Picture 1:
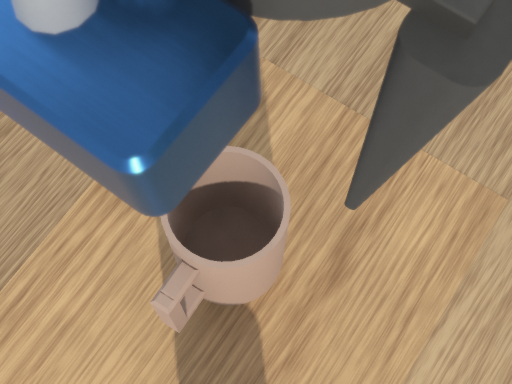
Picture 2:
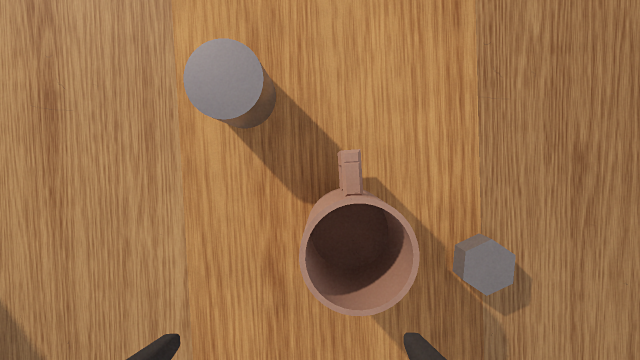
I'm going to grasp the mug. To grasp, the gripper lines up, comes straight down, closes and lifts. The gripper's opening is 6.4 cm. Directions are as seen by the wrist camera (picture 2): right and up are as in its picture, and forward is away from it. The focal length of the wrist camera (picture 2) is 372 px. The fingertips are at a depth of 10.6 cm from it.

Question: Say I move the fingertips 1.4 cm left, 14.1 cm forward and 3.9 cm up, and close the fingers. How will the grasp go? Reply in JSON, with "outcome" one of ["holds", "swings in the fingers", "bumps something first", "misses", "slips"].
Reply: {"outcome": "bumps something first"}
